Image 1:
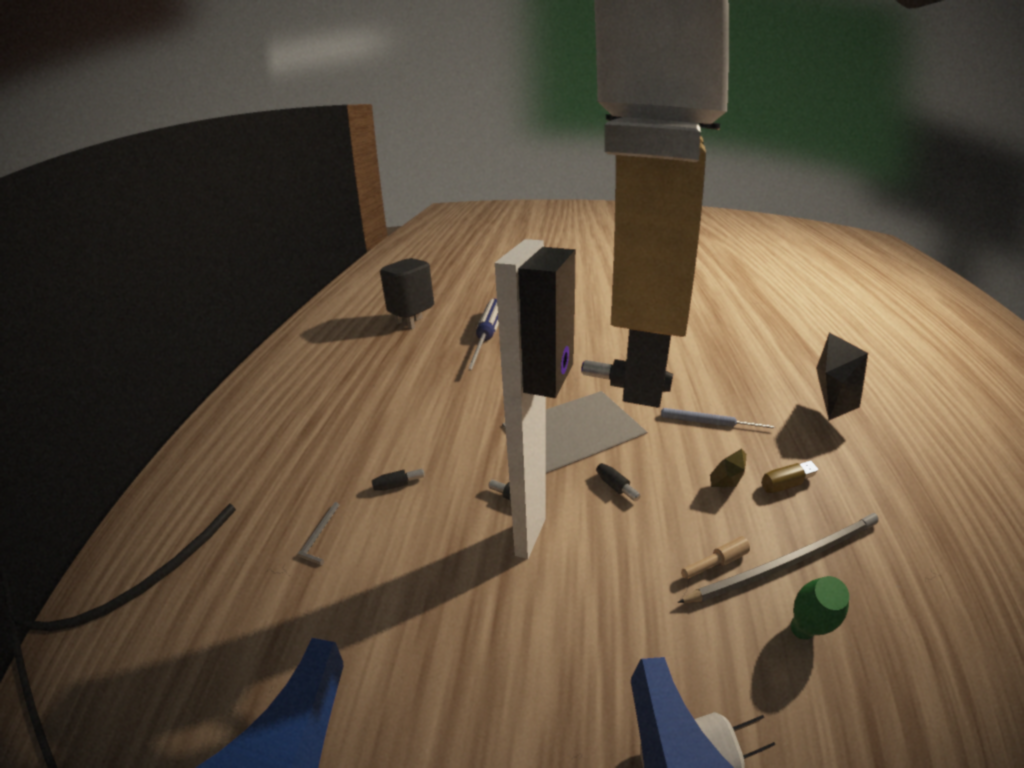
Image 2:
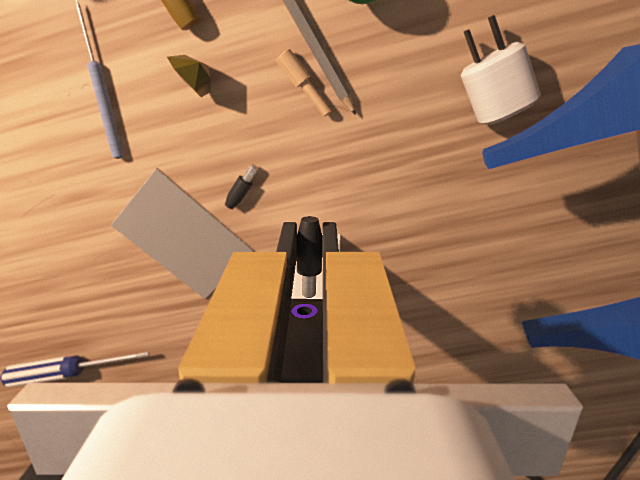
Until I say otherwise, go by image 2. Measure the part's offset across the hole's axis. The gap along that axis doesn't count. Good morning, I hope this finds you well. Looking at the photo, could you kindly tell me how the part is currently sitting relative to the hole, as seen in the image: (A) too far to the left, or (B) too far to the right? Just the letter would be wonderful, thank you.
B
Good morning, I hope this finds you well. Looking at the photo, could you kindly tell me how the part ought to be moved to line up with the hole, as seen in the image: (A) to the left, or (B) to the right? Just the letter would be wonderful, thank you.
A
